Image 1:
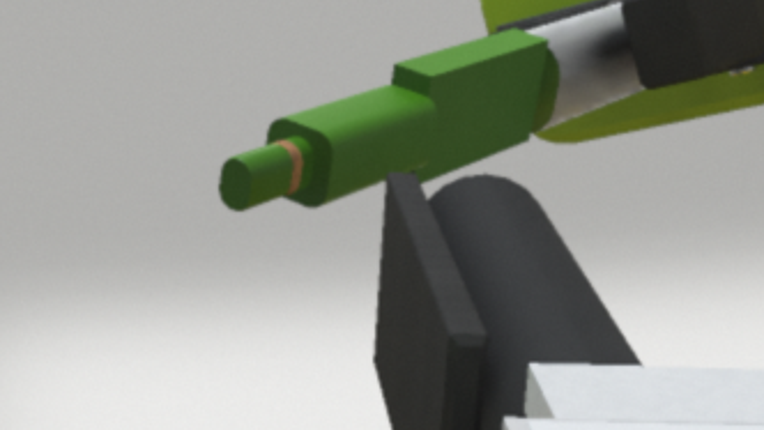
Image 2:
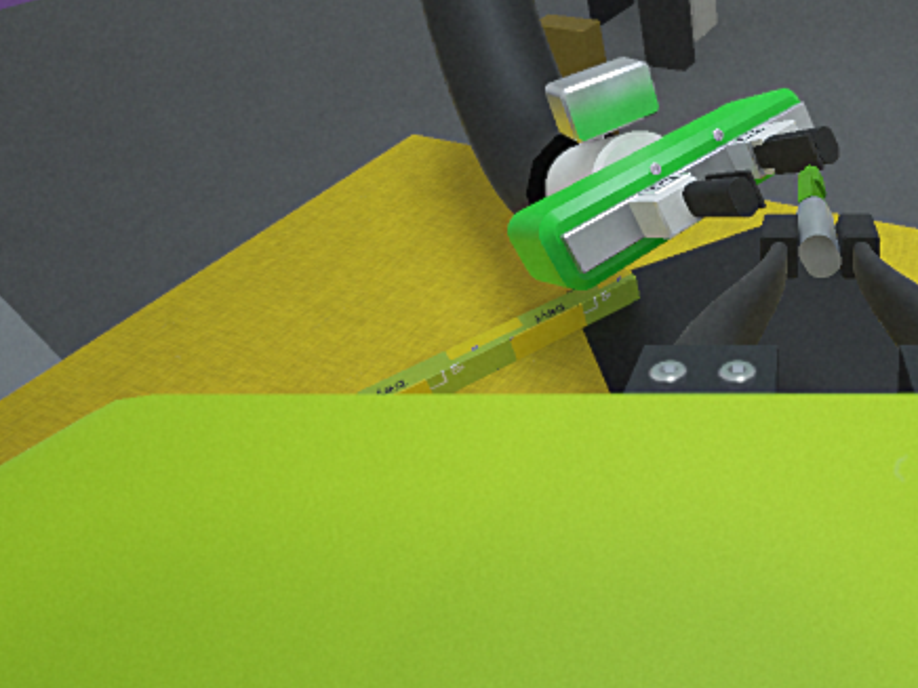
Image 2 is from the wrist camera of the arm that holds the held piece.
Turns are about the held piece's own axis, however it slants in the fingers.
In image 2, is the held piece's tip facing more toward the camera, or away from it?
away
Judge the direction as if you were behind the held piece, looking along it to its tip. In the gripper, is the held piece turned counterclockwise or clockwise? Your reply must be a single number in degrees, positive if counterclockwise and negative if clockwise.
28.7
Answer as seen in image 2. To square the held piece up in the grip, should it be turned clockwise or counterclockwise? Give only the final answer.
clockwise
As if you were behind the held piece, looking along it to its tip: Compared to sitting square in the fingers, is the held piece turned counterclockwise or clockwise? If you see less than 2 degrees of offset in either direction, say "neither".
counterclockwise
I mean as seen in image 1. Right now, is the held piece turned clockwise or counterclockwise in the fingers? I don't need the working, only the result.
clockwise
